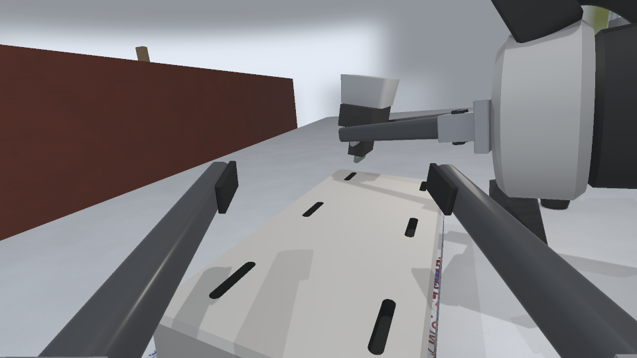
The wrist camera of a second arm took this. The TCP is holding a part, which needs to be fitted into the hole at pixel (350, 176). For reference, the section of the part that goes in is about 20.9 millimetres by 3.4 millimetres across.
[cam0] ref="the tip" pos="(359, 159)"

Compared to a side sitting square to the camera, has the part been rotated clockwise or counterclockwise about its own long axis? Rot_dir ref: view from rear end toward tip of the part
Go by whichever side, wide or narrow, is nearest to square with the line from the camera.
clockwise
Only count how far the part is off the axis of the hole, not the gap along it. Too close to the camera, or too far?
Too far.
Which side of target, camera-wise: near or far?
Far.
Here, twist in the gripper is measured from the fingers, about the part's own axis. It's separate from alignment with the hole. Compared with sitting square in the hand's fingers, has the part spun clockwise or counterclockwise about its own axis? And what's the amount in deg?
12° counterclockwise
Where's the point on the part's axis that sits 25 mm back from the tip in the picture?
(364, 126)
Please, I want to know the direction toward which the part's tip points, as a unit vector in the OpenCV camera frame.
[-0.09, 0.93, 0.35]
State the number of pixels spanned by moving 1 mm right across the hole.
1.4
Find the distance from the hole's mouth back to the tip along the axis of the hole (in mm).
8.2
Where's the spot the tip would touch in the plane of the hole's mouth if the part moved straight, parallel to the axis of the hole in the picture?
(359, 170)
